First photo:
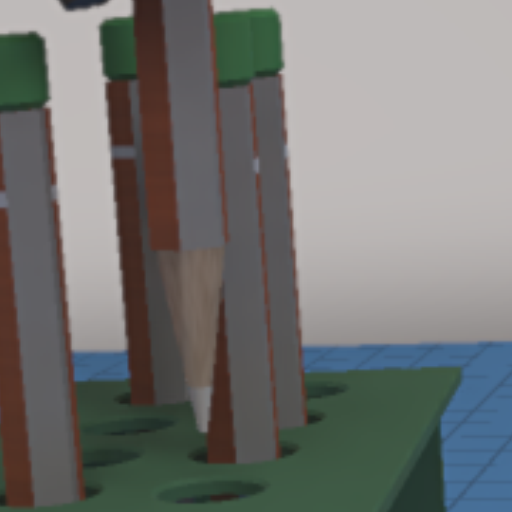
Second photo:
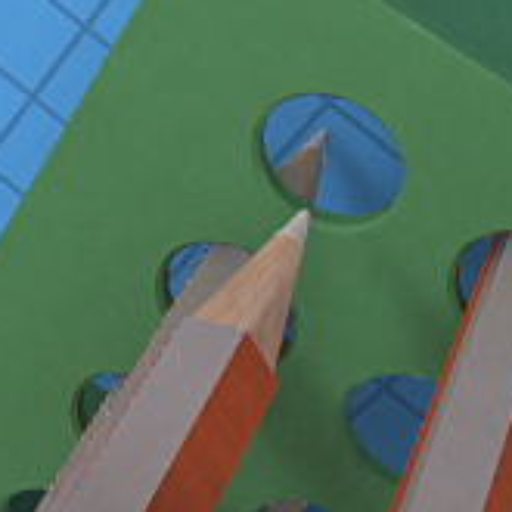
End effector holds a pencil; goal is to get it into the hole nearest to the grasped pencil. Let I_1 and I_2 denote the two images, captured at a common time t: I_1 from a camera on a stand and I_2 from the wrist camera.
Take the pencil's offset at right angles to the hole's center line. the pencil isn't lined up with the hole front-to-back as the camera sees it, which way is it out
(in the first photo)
back, away from the camera
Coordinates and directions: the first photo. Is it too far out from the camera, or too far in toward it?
Too far out from the camera, 1 mm.
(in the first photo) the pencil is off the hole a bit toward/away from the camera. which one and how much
away, 1 mm
